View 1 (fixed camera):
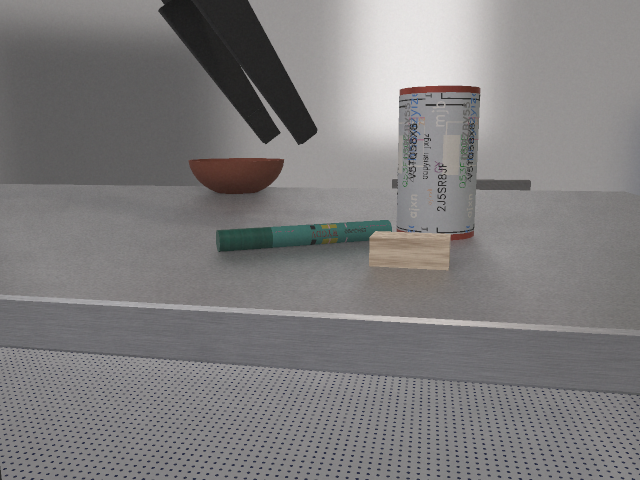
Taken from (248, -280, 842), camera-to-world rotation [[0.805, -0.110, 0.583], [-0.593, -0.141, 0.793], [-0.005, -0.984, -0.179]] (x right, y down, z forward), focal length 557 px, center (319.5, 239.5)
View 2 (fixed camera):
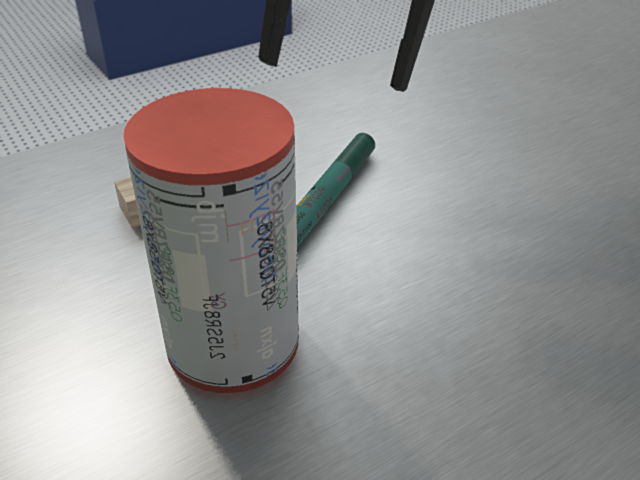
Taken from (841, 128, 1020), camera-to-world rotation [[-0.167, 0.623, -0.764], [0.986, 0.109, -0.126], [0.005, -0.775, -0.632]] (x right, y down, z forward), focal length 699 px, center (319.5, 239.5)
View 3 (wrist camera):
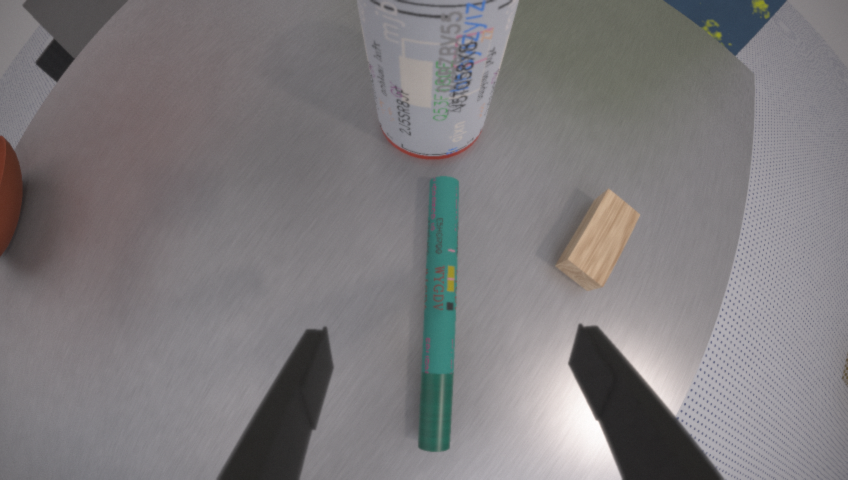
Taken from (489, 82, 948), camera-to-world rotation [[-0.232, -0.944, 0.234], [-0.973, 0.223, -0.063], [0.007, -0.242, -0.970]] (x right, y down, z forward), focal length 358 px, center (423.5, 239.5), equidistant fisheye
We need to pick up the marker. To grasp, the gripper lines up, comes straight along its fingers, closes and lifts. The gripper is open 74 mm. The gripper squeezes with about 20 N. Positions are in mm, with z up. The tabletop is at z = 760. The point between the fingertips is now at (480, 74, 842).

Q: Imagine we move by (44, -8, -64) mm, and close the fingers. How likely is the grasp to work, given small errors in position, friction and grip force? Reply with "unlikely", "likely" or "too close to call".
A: unlikely

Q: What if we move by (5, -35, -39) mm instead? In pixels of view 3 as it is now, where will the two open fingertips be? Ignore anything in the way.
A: (434, 312) and (601, 306)

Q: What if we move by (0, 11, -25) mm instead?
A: (318, 349) and (519, 350)

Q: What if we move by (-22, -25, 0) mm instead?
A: (430, 402) and (648, 381)

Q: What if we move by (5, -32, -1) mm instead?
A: (431, 307) and (645, 299)

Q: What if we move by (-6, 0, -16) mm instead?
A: (346, 362) and (558, 358)

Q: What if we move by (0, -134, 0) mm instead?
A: (693, 245) and (787, 245)

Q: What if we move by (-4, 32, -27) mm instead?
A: (272, 368) and (466, 375)
